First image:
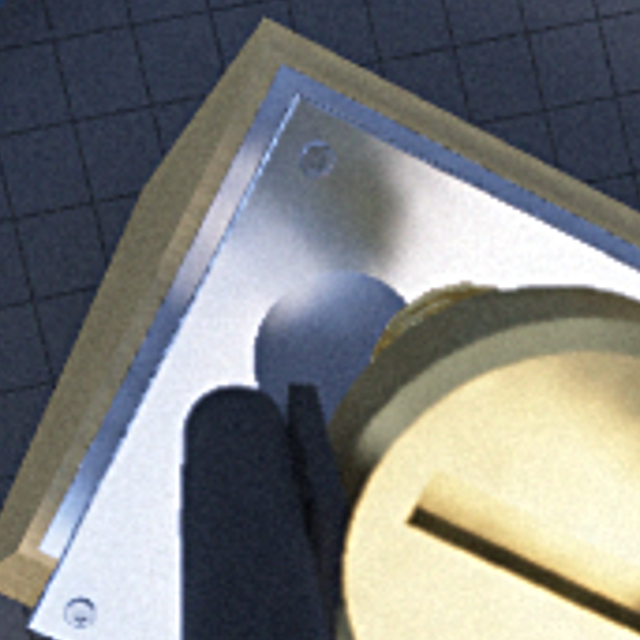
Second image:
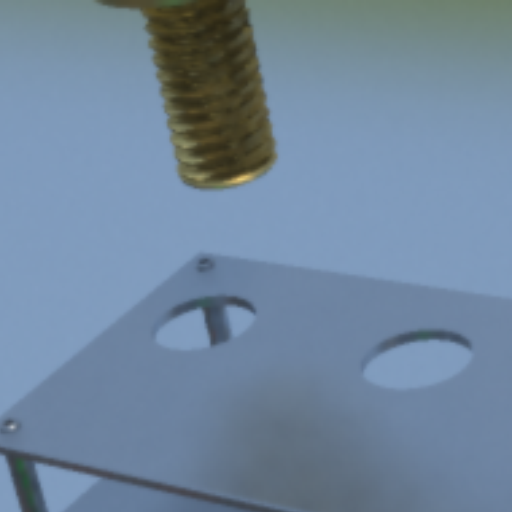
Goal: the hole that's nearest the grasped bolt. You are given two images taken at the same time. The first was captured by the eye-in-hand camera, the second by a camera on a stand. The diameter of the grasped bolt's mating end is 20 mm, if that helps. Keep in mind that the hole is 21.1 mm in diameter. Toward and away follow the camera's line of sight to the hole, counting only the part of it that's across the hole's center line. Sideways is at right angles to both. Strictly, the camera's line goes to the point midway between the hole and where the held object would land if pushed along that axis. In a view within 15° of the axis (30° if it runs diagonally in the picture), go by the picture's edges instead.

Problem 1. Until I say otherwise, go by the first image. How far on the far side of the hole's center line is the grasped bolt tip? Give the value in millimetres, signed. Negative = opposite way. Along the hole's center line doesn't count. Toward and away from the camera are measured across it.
-1
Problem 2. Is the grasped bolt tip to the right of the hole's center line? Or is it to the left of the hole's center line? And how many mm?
right, 12 mm
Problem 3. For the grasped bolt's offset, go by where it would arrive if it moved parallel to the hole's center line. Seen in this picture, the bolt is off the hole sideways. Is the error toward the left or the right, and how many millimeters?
Toward the right, 12 mm
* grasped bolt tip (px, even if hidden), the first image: [459, 372]
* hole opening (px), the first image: [338, 357]
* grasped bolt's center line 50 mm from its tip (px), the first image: [553, 545]
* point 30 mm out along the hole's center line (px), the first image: [362, 432]
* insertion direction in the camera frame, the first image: [0.04, -0.44, 0.90]
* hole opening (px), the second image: [203, 322]
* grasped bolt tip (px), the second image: [228, 167]
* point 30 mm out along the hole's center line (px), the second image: [172, 185]
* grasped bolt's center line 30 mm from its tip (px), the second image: [197, 20]
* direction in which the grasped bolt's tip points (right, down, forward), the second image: [0.21, 0.79, 0.57]
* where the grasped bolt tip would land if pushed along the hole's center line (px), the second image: [256, 301]
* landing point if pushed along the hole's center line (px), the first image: [423, 305]
